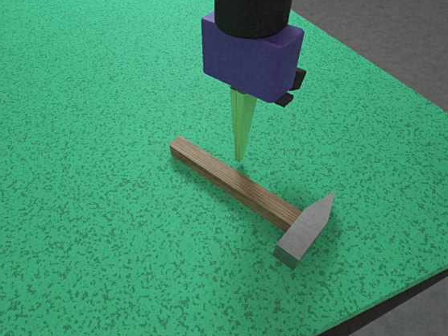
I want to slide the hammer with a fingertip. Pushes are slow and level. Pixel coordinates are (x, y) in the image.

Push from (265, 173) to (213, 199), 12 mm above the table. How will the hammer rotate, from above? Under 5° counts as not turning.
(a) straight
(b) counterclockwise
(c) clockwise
b
